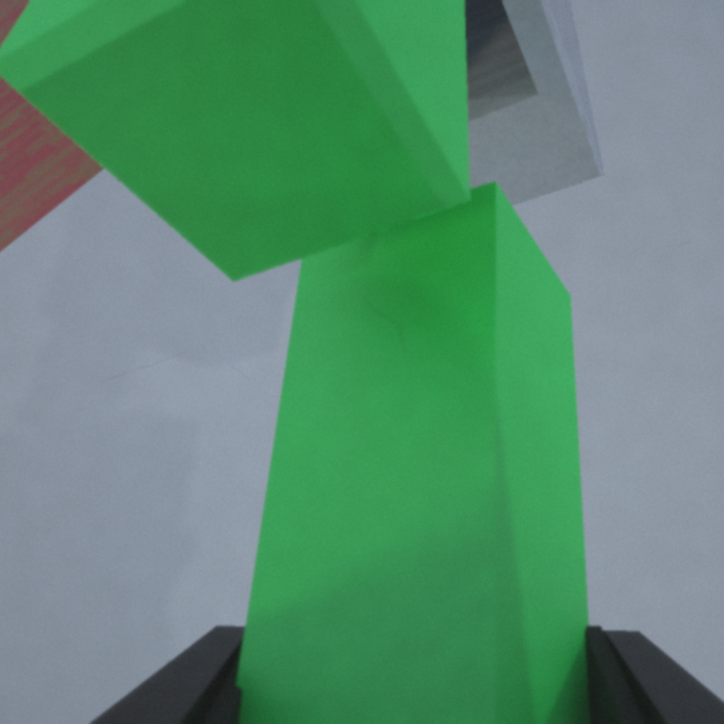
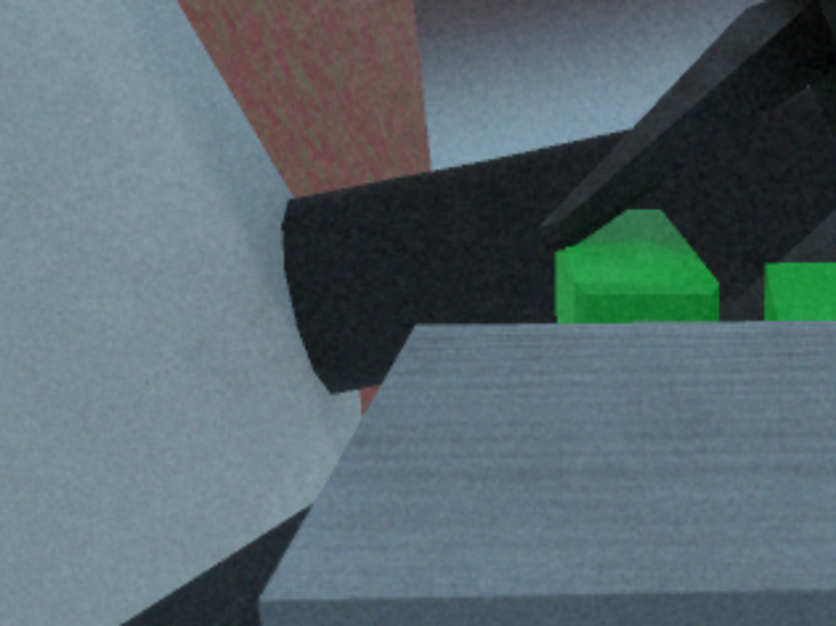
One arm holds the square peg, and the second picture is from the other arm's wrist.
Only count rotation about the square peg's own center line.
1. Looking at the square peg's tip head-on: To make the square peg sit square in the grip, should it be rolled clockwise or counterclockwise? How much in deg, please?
Counterclockwise, 29 degrees
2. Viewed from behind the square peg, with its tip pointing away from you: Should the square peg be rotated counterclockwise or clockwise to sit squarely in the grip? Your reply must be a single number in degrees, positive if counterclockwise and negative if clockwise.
-29
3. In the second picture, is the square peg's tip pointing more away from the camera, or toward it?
Toward
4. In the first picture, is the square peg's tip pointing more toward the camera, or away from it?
Away
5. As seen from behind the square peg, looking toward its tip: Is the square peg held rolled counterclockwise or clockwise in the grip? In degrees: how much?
Counterclockwise, 29 degrees
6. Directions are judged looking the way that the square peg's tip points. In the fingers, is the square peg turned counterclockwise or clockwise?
Counterclockwise
